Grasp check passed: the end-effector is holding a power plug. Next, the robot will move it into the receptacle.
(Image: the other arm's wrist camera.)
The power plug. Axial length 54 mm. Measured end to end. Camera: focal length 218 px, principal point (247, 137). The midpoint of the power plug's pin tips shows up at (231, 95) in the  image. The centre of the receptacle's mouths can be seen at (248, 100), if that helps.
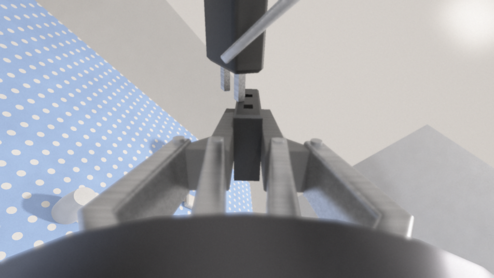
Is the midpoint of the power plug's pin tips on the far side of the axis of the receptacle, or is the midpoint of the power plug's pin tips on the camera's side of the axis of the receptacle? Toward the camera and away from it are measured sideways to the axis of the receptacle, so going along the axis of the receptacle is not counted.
Far side

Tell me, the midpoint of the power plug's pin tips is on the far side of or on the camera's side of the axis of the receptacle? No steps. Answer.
Far side

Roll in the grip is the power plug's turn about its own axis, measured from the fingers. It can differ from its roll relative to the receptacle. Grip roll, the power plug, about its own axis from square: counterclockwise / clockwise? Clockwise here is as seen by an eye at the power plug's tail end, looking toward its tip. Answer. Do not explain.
Counterclockwise

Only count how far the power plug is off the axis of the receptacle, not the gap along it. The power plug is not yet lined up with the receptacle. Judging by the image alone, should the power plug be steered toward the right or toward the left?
Toward the right

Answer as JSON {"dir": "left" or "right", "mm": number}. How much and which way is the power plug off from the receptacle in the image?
{"dir": "left", "mm": 10}

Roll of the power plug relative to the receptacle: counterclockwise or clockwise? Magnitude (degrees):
Counterclockwise, 27 degrees

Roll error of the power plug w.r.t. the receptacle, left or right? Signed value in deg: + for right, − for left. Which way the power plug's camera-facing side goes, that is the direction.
27

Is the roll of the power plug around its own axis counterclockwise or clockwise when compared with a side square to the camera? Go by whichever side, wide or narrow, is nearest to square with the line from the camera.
Counterclockwise
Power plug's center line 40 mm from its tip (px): (232, 20)
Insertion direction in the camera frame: [-0.02, 0.90, 0.43]

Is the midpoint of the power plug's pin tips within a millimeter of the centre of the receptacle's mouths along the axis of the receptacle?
Yes
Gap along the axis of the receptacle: 1 mm
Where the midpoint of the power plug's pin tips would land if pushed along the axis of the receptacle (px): (231, 96)
